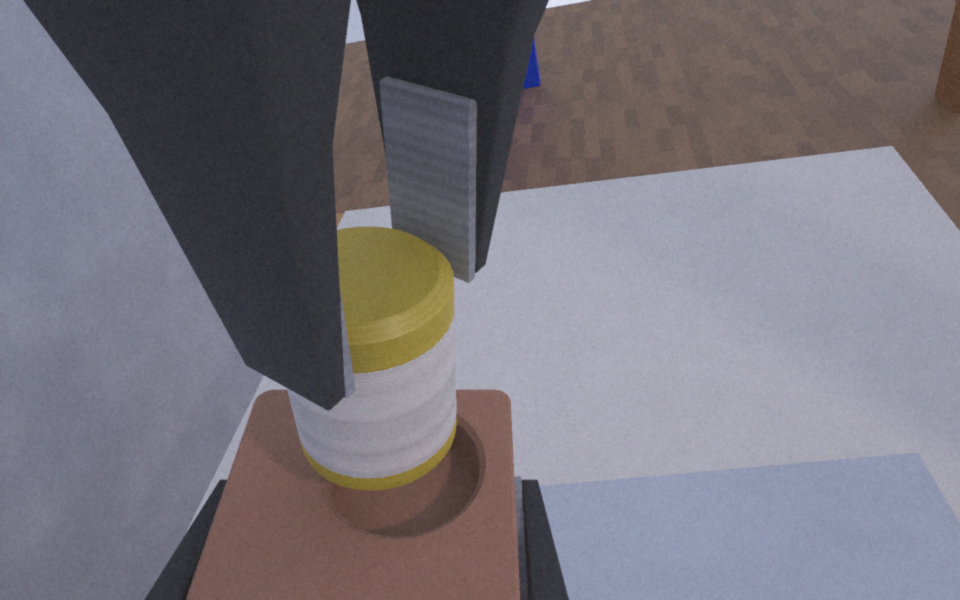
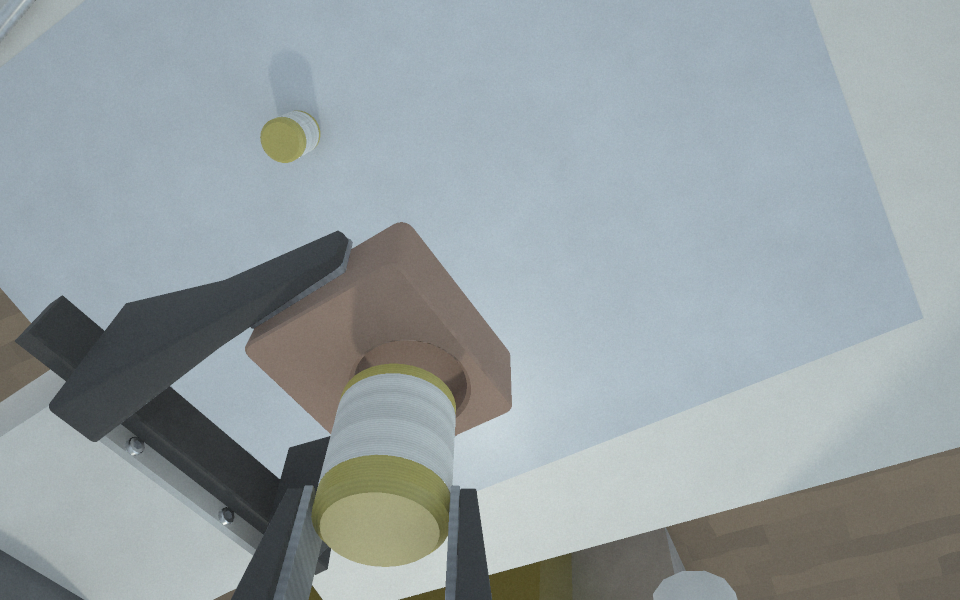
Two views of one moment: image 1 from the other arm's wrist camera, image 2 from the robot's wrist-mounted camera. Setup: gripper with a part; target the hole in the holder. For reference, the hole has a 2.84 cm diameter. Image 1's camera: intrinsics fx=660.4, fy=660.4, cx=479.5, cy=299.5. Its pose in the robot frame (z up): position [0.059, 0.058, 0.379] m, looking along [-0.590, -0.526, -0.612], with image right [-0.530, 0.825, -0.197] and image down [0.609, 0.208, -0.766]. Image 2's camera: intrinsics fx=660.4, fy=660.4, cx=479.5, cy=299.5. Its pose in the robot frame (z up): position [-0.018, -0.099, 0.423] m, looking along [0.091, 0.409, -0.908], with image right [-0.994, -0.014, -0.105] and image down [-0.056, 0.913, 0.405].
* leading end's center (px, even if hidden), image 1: [380, 432]
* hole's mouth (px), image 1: [403, 463]
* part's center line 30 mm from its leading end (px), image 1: [363, 301]
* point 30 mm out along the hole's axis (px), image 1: [389, 345]
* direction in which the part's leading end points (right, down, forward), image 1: [-0.01, 0.77, 0.64]
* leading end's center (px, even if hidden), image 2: [399, 401]
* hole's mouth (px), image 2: [410, 387]
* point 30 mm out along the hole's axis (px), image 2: [395, 483]
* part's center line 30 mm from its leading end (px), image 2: [383, 506]
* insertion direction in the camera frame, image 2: [0.02, -0.56, 0.83]
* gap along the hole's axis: 8 mm
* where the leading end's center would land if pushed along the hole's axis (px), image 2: [403, 378]
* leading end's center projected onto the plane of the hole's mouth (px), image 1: [384, 461]

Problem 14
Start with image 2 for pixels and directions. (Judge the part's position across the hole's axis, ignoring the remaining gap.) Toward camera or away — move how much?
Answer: 3 mm away from the camera.

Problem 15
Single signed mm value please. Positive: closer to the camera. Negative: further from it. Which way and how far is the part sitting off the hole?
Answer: 3

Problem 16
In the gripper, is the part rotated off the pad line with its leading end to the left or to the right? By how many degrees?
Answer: 0°

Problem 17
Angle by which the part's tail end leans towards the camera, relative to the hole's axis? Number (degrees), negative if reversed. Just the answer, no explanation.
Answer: 0

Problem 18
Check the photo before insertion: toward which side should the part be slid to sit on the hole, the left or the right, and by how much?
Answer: The right, 2 mm

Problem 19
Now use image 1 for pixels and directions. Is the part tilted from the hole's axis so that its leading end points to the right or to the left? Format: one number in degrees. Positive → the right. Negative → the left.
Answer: -1

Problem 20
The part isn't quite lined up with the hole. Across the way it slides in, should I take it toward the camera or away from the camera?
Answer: toward

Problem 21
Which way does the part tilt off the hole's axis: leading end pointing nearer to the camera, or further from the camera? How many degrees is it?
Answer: 0°
